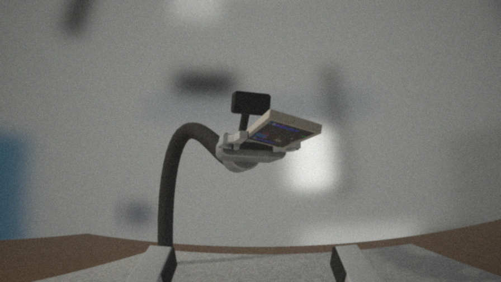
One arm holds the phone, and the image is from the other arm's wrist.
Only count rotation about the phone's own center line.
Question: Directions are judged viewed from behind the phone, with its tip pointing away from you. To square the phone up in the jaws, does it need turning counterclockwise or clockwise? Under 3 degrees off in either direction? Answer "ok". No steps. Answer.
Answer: clockwise

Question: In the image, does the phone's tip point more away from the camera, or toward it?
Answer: toward
